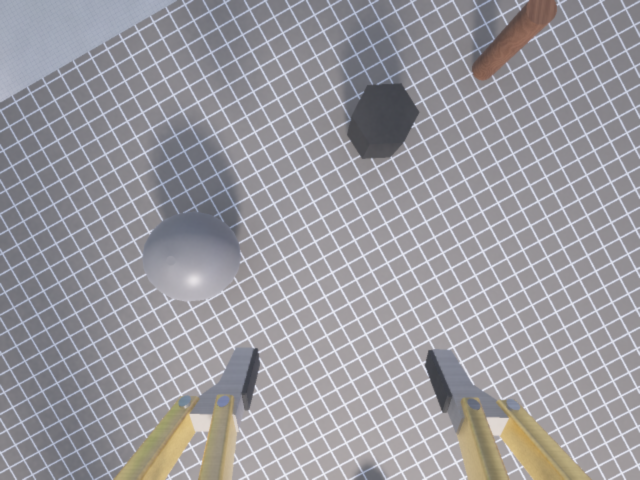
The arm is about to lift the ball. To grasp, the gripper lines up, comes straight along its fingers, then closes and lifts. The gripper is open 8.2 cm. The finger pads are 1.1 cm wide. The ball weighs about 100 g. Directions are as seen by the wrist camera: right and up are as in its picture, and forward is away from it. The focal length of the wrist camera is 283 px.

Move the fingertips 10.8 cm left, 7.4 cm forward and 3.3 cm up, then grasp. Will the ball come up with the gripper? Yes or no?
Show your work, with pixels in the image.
Open fingertips: (137, 271) and (245, 272)
Their height above the table: 4.0 cm
Way in: clear.
The fingers overlap it by 2.4 cm from their tips.
Width at the pads: 6.3 cm
Once gripped, the pads press on it about 15° from head-on.
Weight: about 100 g
Center of mass: (194, 256)
The pads can hold that.
Answer: Yes

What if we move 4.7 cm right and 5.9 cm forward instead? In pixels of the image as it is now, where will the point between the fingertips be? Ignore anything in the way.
(402, 321)

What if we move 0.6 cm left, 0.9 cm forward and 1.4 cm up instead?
(330, 322)

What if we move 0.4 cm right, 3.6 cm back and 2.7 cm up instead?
(362, 322)

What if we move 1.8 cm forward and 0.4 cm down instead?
(339, 350)
